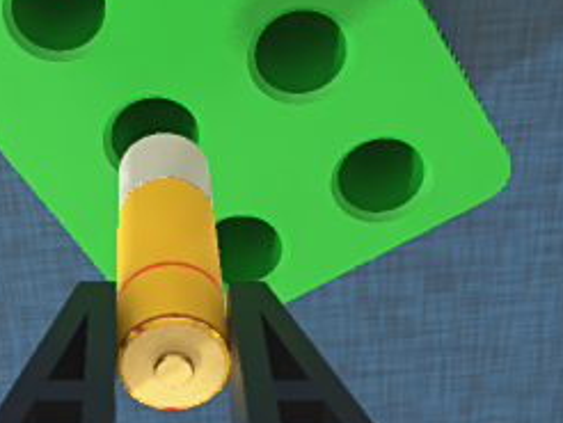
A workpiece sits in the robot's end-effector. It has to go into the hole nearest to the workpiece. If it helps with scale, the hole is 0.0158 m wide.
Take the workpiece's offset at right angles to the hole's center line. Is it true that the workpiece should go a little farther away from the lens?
Yes
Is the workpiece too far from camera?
No
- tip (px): [163, 172]
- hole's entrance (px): [155, 140]
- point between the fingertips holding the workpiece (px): [171, 317]
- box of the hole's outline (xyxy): [110, 101, 199, 178]
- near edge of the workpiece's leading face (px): [161, 132]
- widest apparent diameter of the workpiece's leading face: 89 px
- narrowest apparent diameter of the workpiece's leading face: 77 px
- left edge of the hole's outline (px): [110, 143]
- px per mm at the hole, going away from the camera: 4.9
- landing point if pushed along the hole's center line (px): [160, 111]
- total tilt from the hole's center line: 2.4°
